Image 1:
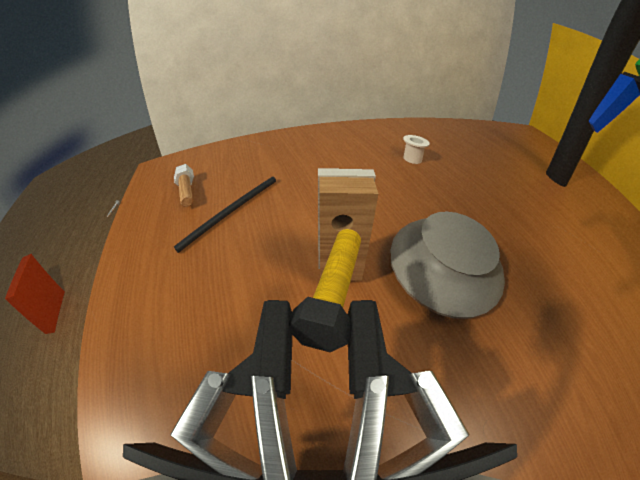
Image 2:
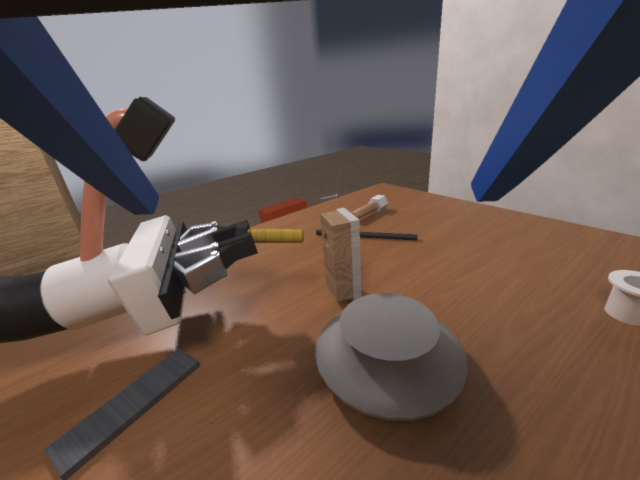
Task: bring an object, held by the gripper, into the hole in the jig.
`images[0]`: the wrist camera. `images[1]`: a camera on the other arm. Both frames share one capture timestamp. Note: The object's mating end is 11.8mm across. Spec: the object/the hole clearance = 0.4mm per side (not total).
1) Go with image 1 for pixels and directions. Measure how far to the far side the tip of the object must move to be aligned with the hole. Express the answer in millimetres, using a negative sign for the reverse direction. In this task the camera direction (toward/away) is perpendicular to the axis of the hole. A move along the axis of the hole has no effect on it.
8.9
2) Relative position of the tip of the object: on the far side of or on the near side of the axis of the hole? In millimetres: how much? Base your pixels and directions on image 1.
8.9 mm to the near side
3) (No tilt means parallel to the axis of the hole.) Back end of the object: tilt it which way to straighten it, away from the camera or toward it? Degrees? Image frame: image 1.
Away from the camera, 9°
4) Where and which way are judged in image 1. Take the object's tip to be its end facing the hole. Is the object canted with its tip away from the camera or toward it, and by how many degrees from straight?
Tip away from the camera, 9°
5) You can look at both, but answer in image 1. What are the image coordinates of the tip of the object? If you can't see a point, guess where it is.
(349, 237)
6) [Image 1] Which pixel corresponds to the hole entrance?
(342, 223)
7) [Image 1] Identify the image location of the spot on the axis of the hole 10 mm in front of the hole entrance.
(343, 235)
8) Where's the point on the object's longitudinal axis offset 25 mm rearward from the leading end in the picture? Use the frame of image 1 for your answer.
(337, 273)
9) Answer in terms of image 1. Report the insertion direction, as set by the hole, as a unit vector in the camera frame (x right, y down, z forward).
[0.00, -0.71, 0.70]
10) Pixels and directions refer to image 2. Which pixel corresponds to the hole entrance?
(326, 240)
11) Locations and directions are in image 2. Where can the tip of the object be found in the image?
(303, 236)
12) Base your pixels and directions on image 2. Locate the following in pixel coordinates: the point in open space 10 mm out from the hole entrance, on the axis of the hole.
(315, 242)
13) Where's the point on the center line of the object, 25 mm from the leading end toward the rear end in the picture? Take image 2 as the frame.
(274, 236)
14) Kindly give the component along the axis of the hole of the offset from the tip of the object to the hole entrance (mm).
20.5
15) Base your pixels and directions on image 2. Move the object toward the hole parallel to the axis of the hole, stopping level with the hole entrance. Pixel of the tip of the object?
(326, 231)
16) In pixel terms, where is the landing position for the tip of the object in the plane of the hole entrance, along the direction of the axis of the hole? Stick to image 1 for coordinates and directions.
(346, 210)
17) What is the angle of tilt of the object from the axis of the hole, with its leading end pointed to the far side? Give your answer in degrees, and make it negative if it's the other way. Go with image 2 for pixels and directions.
-12
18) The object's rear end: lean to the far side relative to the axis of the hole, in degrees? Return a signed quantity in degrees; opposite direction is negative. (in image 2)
12
